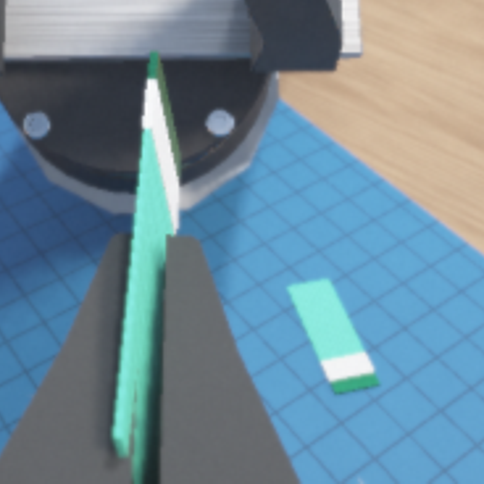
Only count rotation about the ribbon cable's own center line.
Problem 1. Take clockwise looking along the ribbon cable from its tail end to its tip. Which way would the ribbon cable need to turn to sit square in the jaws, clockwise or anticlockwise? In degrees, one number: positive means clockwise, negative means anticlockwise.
+11
